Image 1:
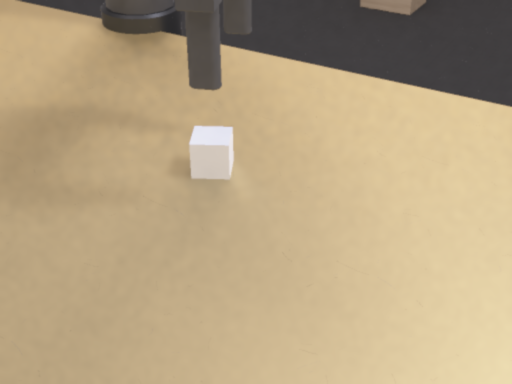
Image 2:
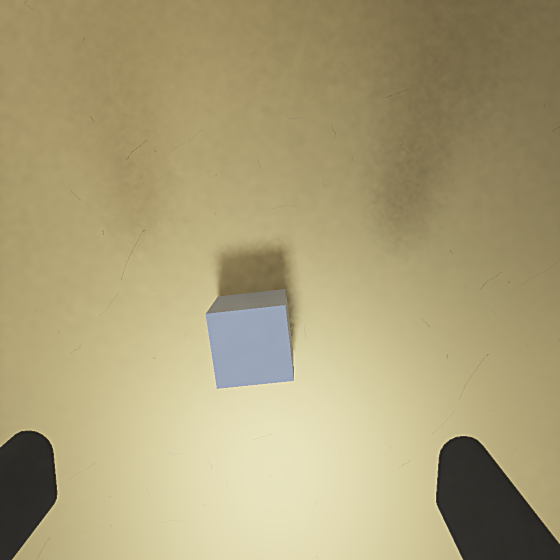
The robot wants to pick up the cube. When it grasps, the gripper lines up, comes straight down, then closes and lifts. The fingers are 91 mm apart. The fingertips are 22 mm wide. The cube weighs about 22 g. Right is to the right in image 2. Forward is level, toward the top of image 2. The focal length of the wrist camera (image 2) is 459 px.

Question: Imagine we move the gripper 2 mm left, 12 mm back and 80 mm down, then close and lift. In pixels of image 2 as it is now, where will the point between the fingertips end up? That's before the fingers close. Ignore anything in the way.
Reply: [257, 384]

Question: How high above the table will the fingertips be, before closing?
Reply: 11 mm

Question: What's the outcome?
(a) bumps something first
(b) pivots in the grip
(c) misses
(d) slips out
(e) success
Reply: d

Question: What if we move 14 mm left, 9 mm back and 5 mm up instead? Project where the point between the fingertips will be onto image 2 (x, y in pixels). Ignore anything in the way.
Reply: [184, 521]

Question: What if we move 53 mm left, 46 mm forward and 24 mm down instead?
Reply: [60, 268]

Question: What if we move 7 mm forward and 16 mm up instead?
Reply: [237, 490]

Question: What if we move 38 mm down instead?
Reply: [256, 402]

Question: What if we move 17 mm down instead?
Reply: [251, 436]
